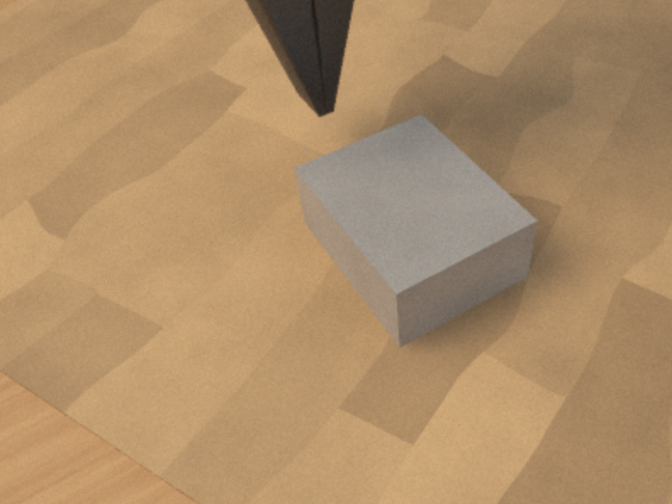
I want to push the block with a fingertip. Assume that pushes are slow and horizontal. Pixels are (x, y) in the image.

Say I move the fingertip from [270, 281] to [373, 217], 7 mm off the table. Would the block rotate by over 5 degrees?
Yes
